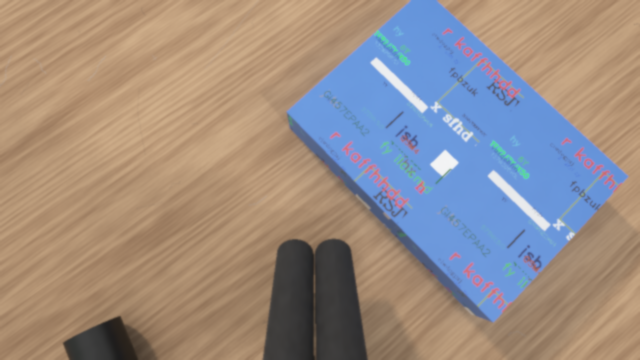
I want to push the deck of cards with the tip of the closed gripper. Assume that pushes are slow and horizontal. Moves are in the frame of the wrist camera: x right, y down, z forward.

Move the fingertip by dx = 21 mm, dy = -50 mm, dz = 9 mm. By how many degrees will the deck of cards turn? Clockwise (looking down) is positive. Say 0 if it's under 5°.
35

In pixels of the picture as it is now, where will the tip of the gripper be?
(379, 108)

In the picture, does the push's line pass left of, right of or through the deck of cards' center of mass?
Left of it

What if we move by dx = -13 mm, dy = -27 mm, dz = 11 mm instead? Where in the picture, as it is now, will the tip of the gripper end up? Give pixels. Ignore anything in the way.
(276, 177)

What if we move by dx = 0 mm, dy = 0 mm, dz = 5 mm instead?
(314, 263)

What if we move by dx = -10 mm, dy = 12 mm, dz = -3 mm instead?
(281, 308)
